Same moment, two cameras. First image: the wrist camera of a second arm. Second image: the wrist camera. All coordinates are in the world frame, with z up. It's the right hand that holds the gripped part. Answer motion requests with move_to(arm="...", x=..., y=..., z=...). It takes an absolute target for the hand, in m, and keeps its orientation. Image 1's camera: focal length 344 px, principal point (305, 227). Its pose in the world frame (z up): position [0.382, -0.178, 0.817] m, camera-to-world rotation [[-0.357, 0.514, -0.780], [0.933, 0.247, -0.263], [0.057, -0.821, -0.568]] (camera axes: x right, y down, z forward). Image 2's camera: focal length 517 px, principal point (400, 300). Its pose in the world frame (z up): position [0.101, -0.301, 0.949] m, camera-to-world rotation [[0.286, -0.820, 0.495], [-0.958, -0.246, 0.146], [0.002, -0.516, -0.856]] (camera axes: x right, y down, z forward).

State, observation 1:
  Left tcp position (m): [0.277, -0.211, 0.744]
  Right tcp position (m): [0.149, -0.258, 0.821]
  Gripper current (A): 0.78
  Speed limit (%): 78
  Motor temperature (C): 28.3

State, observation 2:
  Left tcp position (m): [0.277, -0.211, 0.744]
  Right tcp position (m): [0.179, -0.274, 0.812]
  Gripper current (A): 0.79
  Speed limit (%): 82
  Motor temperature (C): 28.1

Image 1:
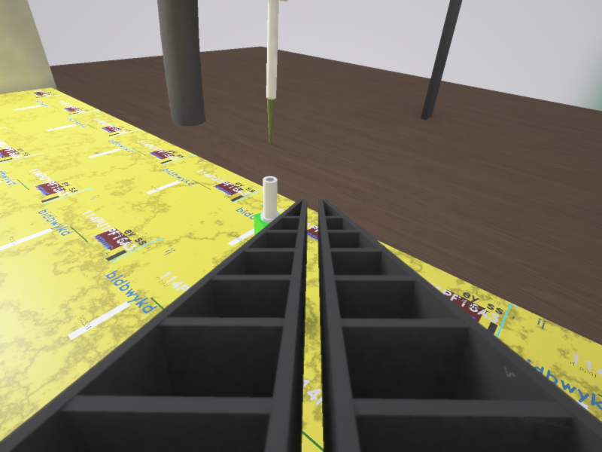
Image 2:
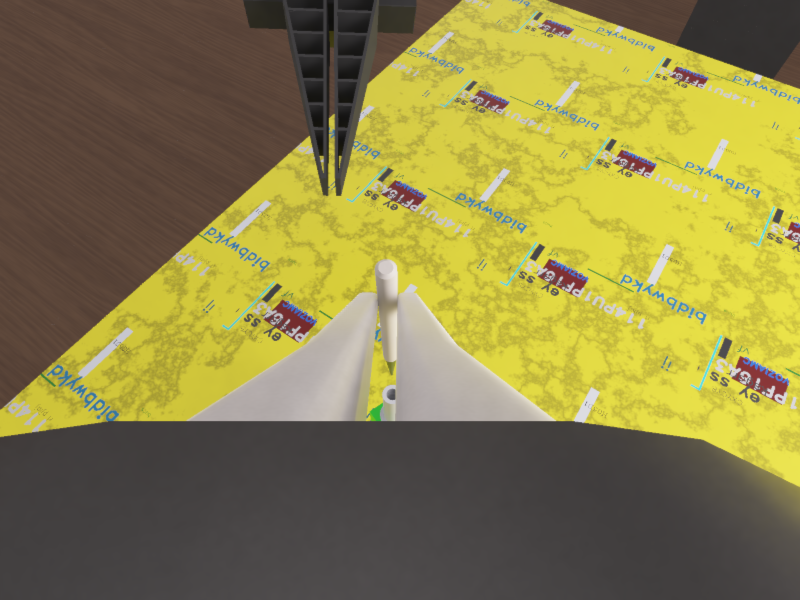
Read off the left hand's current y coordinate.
-0.211 m
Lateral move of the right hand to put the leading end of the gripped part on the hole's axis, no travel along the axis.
move_to(arm="right", x=0.179, y=-0.274, z=0.812)
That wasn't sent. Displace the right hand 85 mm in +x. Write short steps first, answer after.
Now at [0.179, -0.274, 0.812]
Move by [0.085, 0.000, 0.000]
x: 0.179 + 0.085 = 0.264
y: -0.274 + 0.000 = -0.274
z: 0.812 + 0.000 = 0.812
Answer: move_to(arm="right", x=0.264, y=-0.274, z=0.812)
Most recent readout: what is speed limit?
82%
